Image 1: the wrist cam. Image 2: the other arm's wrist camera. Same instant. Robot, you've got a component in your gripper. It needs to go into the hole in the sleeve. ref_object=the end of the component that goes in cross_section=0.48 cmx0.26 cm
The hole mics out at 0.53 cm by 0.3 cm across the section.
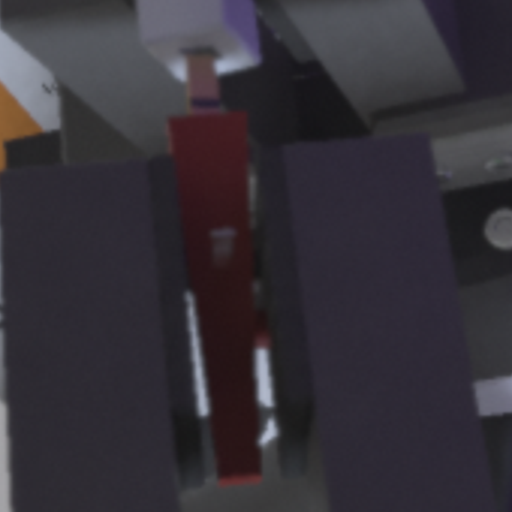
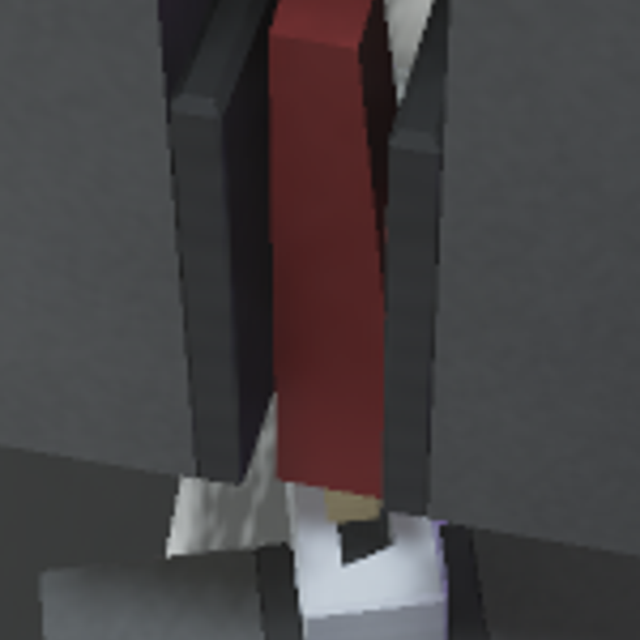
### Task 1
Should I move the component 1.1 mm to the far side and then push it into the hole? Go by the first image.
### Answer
No. Twist the component 20° counterclockwise, as seen from its back end. Then make that move, and slide it straight in.
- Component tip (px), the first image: (200, 64)
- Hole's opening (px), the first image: (202, 55)
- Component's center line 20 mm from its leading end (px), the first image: (221, 283)
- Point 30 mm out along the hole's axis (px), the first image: (240, 387)
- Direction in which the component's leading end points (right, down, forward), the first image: [-0.10, -0.96, 0.25]
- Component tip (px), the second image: (361, 491)
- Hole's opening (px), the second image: (364, 520)
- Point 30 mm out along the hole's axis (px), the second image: (344, 179)
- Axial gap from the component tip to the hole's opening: 1.2 mm
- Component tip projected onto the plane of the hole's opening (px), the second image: (361, 502)
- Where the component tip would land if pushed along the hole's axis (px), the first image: (198, 51)

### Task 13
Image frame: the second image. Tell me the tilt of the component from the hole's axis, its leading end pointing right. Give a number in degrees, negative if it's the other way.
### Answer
0

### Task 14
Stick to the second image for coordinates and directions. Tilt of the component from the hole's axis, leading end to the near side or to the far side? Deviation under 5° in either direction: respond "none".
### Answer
none
